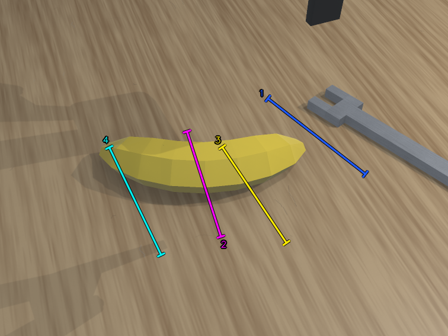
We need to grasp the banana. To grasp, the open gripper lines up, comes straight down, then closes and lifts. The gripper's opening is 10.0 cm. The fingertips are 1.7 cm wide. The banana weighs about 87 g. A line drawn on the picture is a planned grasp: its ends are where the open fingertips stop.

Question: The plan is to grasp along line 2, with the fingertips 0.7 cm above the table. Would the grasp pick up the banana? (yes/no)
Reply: yes
